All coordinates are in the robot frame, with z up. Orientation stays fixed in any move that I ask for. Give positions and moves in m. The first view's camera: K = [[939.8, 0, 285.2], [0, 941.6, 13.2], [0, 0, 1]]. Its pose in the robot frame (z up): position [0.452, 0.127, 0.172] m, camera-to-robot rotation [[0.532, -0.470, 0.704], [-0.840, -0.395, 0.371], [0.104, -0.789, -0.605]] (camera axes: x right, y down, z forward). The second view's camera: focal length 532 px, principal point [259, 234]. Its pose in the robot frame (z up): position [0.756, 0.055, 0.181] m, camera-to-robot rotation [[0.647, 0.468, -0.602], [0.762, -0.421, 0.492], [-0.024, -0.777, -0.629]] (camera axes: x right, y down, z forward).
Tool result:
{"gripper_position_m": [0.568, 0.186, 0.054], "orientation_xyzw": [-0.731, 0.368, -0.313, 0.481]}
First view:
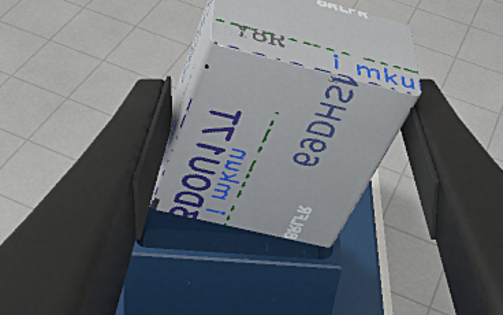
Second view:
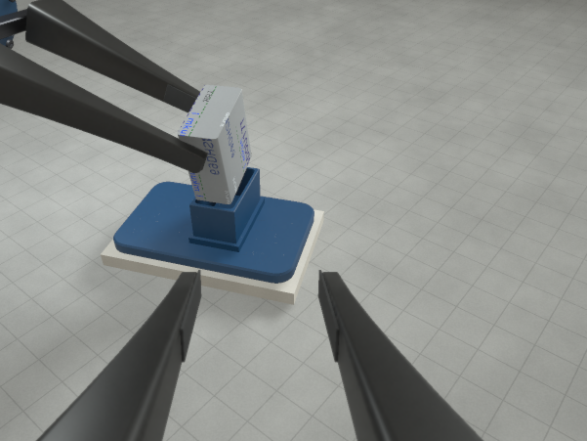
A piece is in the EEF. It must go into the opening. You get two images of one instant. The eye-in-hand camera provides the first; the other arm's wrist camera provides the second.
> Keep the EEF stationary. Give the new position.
[0.568, 0.186, 0.054]
